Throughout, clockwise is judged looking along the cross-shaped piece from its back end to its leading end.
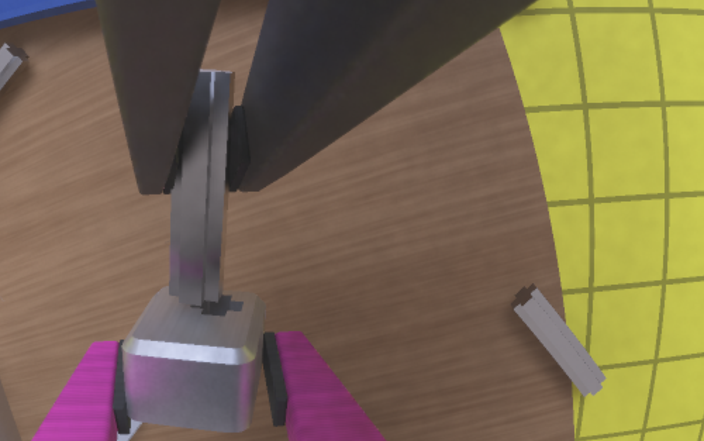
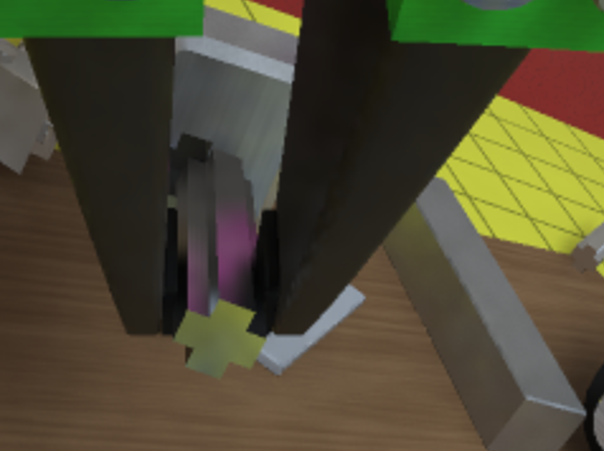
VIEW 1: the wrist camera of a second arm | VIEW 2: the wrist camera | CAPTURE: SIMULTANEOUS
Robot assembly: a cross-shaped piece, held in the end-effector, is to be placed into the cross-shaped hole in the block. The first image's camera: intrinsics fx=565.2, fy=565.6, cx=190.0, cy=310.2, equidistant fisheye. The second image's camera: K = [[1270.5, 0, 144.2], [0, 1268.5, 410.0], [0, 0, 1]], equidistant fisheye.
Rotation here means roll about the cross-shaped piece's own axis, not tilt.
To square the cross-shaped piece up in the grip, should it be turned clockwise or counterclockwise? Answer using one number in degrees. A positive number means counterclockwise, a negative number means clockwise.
22

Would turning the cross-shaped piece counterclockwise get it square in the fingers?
yes
